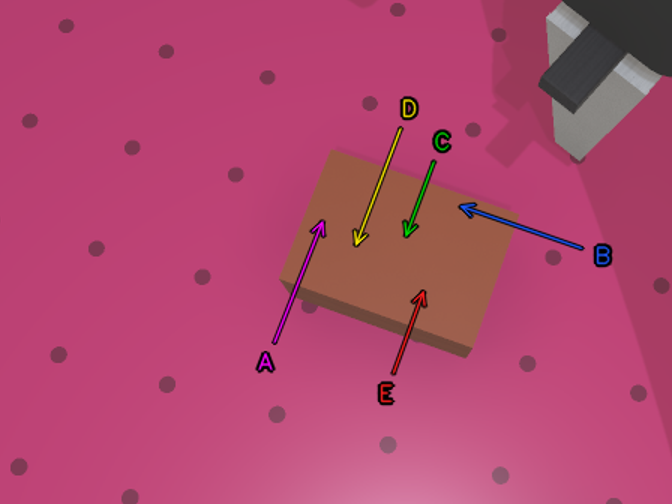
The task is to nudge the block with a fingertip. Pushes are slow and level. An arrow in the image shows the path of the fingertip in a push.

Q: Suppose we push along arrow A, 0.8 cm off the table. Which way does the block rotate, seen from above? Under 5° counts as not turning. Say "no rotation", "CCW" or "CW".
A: CW
